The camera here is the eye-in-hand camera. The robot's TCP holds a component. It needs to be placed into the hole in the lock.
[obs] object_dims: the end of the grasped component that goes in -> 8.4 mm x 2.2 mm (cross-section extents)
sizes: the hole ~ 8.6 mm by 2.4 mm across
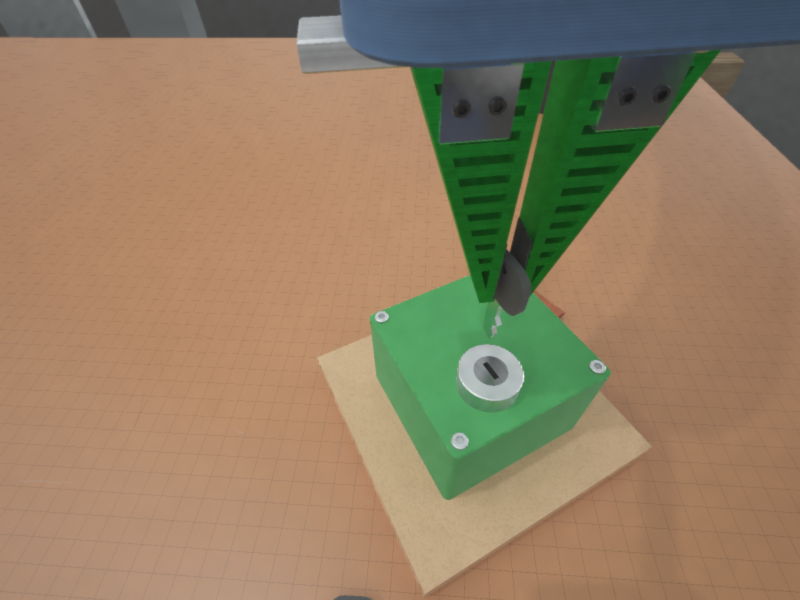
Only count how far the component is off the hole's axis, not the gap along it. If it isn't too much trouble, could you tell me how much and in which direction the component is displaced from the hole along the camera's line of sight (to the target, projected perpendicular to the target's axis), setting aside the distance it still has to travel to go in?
16 mm away from the camera
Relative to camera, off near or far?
Far
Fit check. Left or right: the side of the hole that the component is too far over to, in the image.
Left
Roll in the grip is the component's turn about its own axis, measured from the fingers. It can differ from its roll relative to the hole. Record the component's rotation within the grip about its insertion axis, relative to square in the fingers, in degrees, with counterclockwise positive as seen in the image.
+19°
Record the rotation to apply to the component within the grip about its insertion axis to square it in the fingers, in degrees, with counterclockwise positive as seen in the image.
-19°
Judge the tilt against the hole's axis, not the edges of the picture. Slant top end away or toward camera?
away
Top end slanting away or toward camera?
toward
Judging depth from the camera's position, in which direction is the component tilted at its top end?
Toward the camera's position
